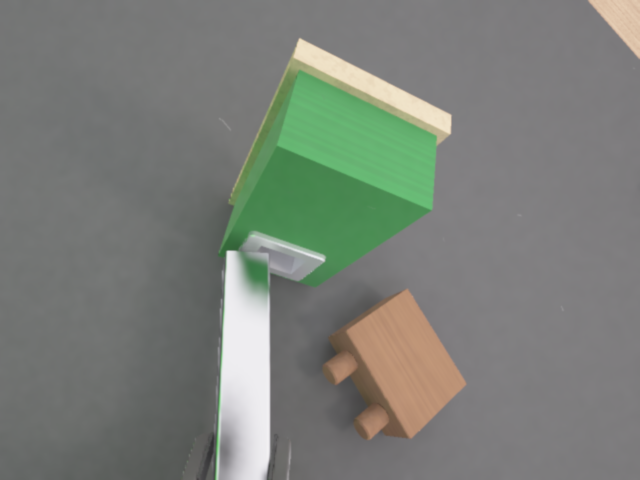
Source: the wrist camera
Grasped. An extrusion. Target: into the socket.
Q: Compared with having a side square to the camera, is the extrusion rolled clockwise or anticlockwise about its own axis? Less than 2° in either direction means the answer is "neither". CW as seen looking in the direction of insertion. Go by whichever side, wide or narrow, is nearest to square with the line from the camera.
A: clockwise
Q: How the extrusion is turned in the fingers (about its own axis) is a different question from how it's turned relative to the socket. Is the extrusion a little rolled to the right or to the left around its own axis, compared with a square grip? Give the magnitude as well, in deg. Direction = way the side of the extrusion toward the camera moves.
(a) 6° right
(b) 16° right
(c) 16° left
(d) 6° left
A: b
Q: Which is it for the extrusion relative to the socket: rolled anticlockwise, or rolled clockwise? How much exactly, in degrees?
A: 7° anticlockwise
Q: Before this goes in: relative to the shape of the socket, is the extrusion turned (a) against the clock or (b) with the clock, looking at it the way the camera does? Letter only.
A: a
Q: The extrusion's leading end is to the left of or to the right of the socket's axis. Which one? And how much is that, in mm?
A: 10.9 mm left
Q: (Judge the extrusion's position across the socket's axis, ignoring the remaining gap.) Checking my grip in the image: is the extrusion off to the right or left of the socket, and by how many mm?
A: Left, 10.9 mm
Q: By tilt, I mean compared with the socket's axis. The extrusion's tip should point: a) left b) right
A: b
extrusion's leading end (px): (245, 260)
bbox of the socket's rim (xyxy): [249, 245, 306, 274]
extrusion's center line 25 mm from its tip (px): (243, 330)
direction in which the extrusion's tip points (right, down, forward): [-0.06, -0.90, 0.43]
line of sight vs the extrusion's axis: 67°
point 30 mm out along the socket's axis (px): (256, 342)
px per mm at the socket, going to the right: 2.7
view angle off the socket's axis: 68°
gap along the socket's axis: 3.1 mm
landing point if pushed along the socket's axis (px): (248, 252)
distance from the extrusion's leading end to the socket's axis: 10.9 mm
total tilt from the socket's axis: 14°
